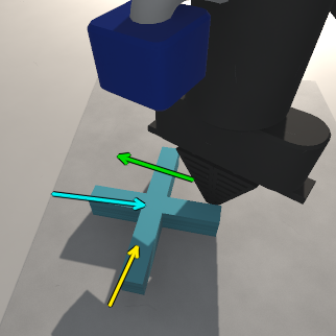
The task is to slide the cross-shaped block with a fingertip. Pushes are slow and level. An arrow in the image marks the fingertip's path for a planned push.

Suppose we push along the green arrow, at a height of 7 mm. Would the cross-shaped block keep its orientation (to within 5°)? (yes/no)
no

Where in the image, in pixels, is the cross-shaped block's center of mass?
(154, 210)

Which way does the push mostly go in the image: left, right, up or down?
left

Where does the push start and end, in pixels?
From (192, 179) to (119, 156)
